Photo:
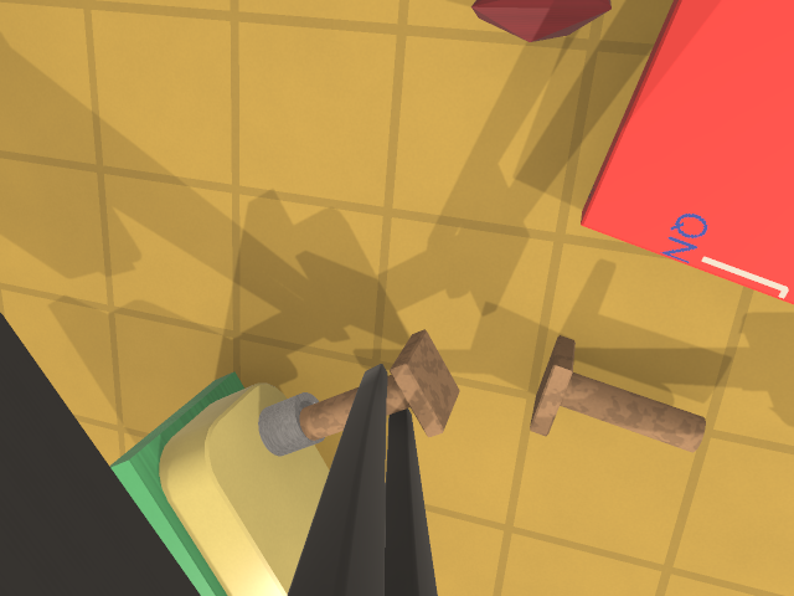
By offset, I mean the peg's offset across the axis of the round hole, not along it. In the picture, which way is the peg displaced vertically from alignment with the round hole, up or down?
Down

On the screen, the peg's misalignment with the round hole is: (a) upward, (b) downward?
(b) downward

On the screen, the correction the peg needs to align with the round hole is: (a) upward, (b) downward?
(a) upward

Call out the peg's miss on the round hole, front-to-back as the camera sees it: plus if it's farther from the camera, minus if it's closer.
-4.6 mm

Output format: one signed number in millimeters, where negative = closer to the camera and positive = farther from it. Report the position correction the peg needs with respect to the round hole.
4.6

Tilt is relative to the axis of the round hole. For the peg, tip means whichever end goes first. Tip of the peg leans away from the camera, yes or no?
Yes

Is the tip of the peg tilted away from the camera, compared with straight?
Yes

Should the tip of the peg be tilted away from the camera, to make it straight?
No
